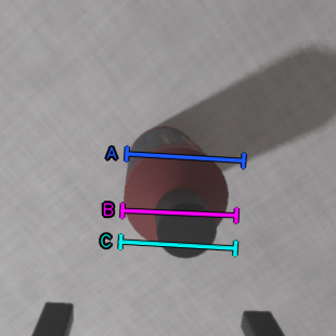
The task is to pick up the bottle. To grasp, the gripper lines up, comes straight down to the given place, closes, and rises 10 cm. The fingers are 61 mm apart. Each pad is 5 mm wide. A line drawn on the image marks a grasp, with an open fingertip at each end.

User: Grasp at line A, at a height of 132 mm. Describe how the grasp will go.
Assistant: The fingers miss it, and close on air.
